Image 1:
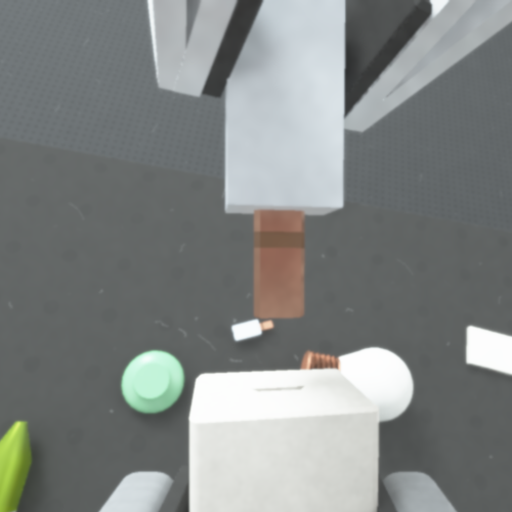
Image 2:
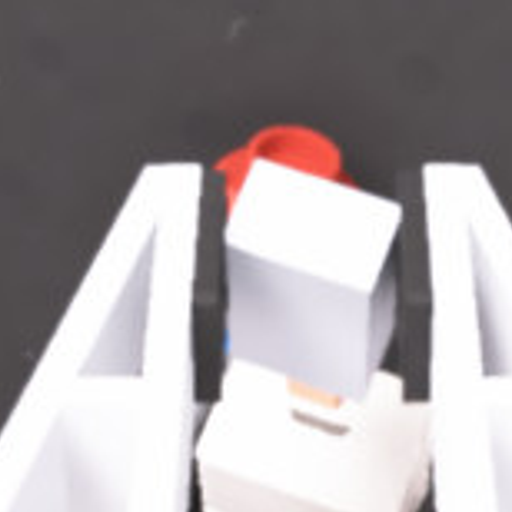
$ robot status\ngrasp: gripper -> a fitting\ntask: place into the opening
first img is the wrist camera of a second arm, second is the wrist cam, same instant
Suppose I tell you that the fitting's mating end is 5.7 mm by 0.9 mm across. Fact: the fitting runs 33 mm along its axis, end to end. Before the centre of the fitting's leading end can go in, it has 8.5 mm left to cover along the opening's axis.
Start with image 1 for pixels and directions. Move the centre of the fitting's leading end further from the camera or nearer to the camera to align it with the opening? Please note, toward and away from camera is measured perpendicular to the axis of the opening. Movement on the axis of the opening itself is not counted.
Further
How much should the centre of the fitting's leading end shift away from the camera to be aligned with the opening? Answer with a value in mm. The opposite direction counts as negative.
1.4
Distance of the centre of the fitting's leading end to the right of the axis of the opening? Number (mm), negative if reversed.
0.1
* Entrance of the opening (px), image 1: (278, 388)
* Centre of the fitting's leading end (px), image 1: (279, 317)
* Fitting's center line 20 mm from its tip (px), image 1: (280, 135)
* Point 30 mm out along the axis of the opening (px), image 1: (279, 126)
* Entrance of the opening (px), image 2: (318, 423)
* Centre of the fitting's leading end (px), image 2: (312, 399)
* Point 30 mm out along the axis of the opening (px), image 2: (319, 278)
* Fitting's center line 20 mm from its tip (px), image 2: (312, 301)
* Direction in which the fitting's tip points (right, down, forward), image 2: [0.00, 0.58, 0.81]
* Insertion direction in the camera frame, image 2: [0.00, 0.58, 0.81]
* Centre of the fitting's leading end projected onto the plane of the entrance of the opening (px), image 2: (312, 436)
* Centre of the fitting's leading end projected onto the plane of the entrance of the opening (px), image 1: (279, 392)
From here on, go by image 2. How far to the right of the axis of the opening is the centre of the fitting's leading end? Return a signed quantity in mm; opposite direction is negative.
-0.6
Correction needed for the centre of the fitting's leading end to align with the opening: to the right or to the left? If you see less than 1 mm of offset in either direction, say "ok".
ok
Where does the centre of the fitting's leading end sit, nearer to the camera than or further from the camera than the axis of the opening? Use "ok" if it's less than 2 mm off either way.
ok
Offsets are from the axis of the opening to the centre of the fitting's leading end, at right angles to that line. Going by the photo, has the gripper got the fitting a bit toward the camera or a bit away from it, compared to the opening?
A bit toward the camera, 1.2 mm.
